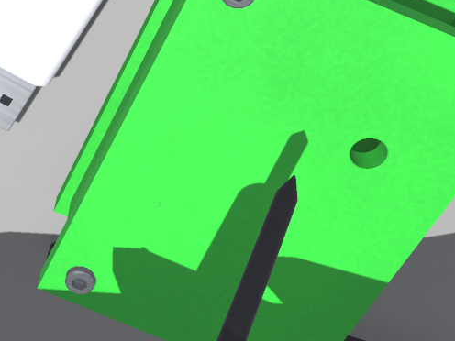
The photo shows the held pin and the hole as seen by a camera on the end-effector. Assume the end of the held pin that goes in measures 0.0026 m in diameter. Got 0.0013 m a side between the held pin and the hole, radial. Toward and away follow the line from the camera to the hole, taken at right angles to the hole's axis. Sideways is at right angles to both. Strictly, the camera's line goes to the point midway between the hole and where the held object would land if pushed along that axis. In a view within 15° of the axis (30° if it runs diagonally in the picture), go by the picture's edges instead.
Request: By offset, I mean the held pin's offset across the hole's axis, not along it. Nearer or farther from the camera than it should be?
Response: nearer

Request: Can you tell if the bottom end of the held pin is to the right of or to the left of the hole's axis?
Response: left

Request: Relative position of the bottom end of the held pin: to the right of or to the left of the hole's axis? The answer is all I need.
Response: left

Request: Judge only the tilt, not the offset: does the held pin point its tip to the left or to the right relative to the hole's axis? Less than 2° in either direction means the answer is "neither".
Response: right
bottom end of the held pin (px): [294, 176]
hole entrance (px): [368, 154]
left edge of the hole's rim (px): [350, 158]
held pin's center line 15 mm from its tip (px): [260, 264]
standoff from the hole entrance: 19.8 mm
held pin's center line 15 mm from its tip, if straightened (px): [311, 260]
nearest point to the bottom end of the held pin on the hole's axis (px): [400, 245]
